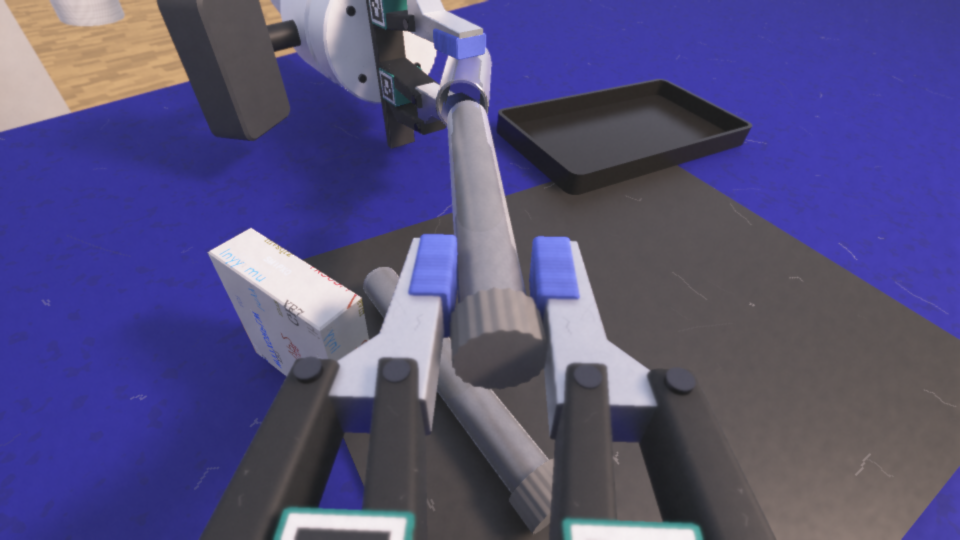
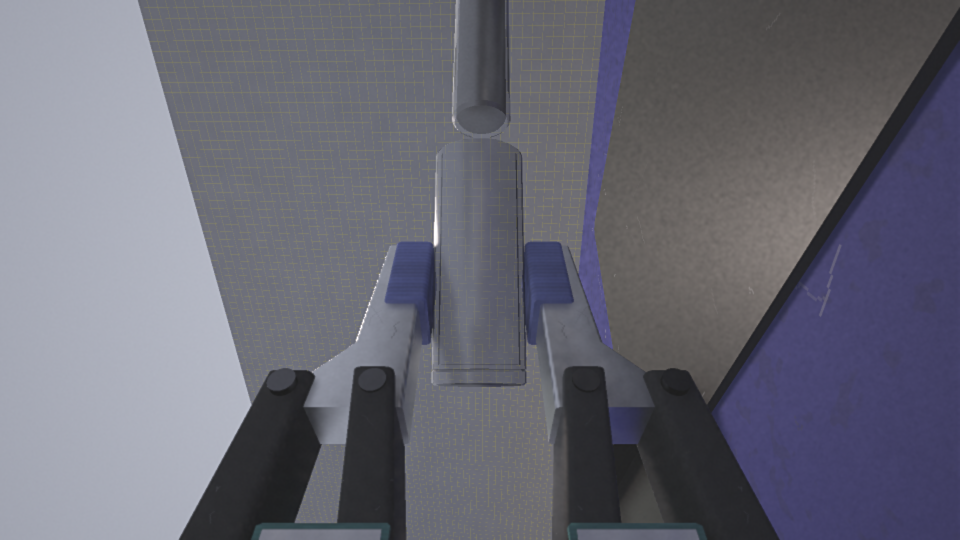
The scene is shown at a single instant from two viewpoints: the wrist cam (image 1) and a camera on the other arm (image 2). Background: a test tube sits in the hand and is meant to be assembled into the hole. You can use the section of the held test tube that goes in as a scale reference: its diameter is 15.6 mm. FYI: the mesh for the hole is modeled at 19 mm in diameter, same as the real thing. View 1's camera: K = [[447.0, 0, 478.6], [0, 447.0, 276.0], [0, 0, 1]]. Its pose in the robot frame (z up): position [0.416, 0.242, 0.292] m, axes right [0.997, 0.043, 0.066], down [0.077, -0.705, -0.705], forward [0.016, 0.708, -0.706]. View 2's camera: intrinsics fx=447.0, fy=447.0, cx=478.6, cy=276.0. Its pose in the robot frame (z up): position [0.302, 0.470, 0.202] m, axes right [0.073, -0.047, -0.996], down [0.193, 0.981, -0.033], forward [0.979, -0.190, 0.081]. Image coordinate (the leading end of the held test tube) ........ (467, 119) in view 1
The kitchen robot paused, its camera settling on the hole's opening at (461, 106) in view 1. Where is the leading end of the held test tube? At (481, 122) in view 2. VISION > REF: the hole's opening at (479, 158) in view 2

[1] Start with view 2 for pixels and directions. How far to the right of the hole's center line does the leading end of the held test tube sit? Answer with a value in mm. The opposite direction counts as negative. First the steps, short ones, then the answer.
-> Tip at (481, 122), hole at (479, 158)
Gap along the axis ≈ 11.4 mm
Pushed straight in, it lands at (481, 163)
Its miss has a component of 2.0 px to the right
Scale that way ≈ 3.9 px/mm
Offset = 2.0 / 3.9 = 0.5 mm
So: 0.5
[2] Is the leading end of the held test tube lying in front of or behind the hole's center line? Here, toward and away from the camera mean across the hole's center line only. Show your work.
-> View 2: tip at (481, 122), hole at (479, 158)
View 1: tip at (467, 119), hole at (461, 106)
Let g be the gap along the axis, d the offset away from view 2's camera, and s the offset to the right in view 2
s ≈ 0.5 mm
In view 2 it looks 9.0 mm out along the axis: 0.9 g - 0.44 d = 9.0
In view 1 it looks 2.9 mm across the axis (right is positive): 0.98 d + 0.2 s = 2.9
Solving: g = 11.4 mm, d = 2.9 mm
So: behind
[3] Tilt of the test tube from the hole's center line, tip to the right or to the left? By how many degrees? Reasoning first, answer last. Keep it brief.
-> Tip at (481, 122)
30 mm back along its center line: (482, 33)
If it were straight, that would be at (481, 24)
The difference has a component of 1.0 px to the right
At about 3.56 px/mm, that's 1.0 / 3.56 = 0.3 mm
Its tail end leans asin(0.3 / 30) = 1° that way, so its tip points to the left
So: left, 1°
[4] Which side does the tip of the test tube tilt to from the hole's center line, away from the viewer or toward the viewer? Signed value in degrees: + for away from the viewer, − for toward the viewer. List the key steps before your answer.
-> Tip at (481, 122)
30 mm back along its center line: (482, 33)
If it were straight, that would be at (481, 24)
The difference has a component of 9.2 px away from the viewer
At about 2.62 px/mm, that's 9.2 / 2.62 = 3.5 mm
Its tail end leans asin(3.5 / 30) = 7° that way, so its tip points toward the viewer
So: -7
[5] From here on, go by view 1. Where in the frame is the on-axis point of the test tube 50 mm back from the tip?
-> (476, 188)
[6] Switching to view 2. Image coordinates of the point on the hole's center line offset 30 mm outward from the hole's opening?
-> (479, 53)
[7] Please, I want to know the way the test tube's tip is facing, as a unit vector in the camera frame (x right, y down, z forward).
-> [-0.01, 0.95, -0.31]
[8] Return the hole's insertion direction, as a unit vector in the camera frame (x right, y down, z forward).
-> [0.00, 0.98, -0.19]
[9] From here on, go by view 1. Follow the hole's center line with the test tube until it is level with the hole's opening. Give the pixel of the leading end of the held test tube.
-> (469, 108)
